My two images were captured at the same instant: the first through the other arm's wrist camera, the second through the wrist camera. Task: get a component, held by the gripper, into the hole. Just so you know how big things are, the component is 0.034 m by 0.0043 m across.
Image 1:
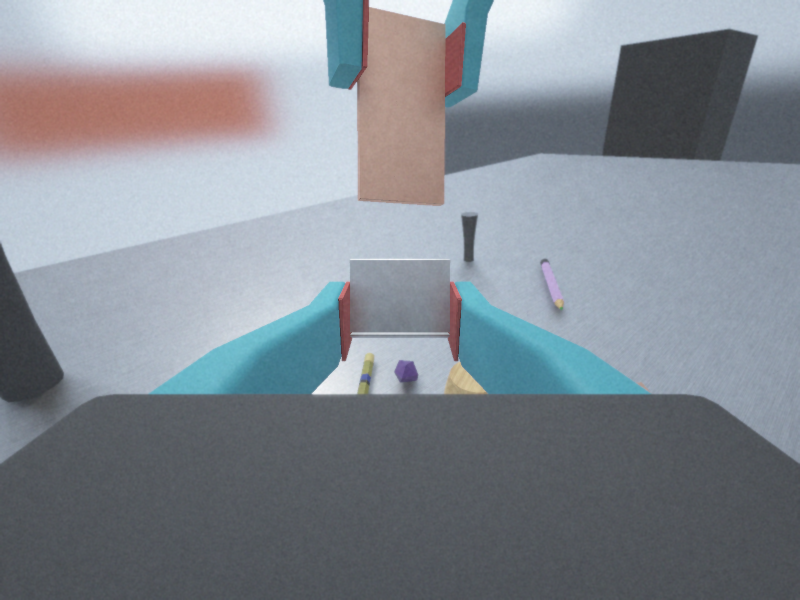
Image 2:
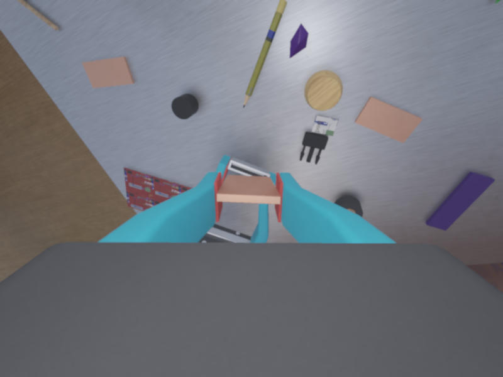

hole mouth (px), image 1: (399, 259)
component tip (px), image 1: (401, 202)
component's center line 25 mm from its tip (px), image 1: (401, 136)
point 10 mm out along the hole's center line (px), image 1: (399, 234)
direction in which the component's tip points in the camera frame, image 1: [0.00, 1.00, 0.06]
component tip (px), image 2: (248, 178)
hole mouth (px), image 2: (248, 171)
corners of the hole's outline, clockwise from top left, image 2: (231, 162), (267, 176), (265, 180), (230, 167)
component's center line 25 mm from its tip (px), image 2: (248, 183)
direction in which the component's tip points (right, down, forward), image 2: [-0.01, -0.20, 0.98]
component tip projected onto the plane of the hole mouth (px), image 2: (248, 174)
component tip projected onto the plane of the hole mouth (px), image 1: (401, 259)

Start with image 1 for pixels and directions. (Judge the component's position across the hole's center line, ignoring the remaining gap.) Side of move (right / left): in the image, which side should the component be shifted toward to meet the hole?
Left

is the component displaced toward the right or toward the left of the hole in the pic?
toward the right

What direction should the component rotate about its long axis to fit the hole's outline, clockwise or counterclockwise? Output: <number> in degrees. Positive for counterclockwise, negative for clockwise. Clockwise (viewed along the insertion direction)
-18

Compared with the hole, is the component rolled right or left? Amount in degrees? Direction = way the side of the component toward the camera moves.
18° right
